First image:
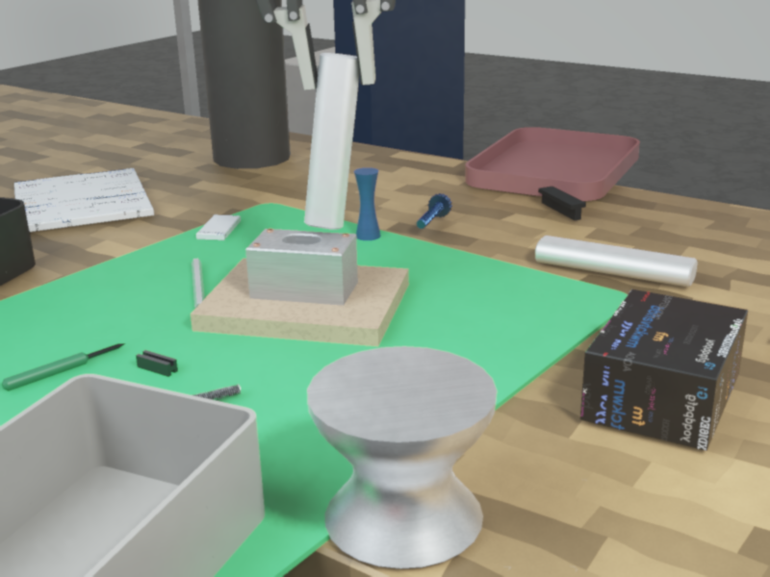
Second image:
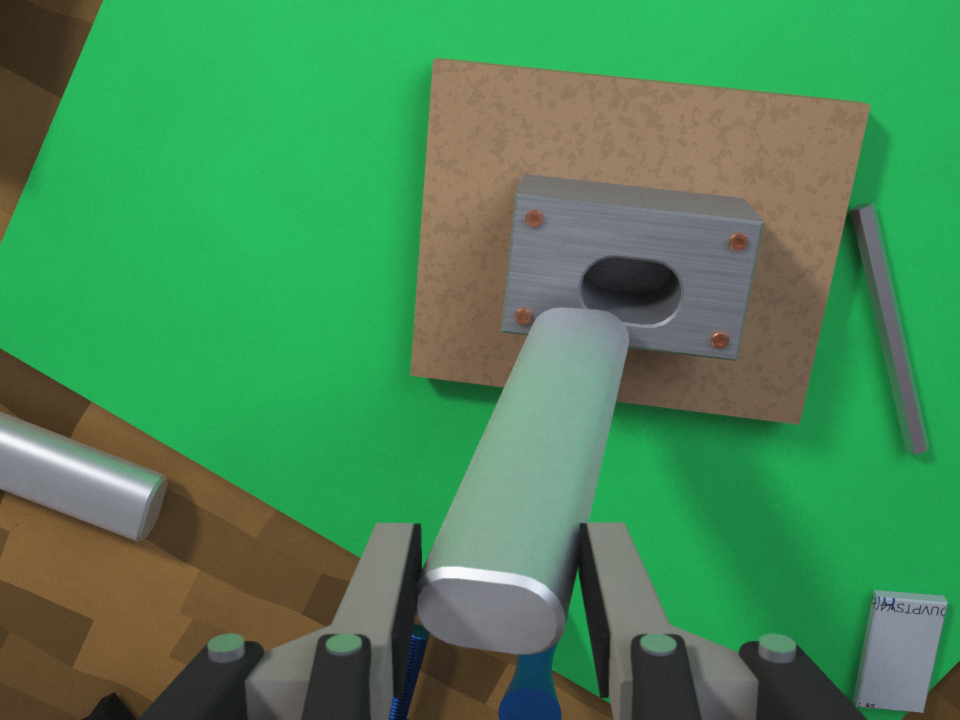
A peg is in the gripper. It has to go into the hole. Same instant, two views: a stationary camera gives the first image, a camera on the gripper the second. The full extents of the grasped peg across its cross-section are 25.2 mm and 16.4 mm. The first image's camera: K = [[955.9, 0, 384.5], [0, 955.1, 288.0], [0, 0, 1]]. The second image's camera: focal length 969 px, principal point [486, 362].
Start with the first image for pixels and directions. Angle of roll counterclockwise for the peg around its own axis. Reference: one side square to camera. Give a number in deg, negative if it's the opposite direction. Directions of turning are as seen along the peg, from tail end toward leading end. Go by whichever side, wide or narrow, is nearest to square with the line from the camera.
-8
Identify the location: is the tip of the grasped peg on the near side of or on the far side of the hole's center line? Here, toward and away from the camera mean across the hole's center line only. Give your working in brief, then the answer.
The first image: leading end at [323, 225], hole at [301, 238]
The second image: leading end at [580, 336], hole at [630, 292]
Let g be the gap along the axis, d the offset away from the first image's camera, and s the offset to the right in the first image
s ≈ 14.5 mm
In the first image it looks 7.8 mm out along the axis: 0.94 g + 0.35 d = 7.8
In the second image it looks 9.3 mm out along the axis: 0.26 g + 0.96 d + 0.03 s = 9.3
Solving: g = 5.4 mm, d = 7.8 mm
Answer: Far side
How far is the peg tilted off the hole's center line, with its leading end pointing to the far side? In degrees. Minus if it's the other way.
-6
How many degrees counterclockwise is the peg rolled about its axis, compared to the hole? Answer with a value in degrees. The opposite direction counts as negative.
6
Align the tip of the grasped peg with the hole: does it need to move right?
No
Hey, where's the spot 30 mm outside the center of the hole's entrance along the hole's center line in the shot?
[298, 194]
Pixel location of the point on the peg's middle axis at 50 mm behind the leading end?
[331, 148]
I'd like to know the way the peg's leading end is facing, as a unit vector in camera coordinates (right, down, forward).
[-0.12, 0.95, 0.30]
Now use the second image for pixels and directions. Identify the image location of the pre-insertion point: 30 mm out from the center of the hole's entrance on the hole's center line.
[635, 326]
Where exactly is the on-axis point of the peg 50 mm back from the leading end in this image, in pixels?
[547, 434]
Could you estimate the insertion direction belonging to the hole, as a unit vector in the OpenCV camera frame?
[0.10, -0.33, 0.94]
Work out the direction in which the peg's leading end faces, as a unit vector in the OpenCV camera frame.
[0.22, -0.44, 0.87]
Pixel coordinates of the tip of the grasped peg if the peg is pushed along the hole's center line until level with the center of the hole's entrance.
[580, 329]
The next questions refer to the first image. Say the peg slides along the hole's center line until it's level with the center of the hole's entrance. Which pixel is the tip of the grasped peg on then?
[323, 233]
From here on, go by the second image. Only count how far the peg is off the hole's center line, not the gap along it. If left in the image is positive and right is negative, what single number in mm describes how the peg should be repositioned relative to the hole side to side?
-13.3 mm
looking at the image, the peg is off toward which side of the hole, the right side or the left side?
the left side
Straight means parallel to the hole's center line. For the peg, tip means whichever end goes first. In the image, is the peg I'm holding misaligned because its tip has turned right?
Yes
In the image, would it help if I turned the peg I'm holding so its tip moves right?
No
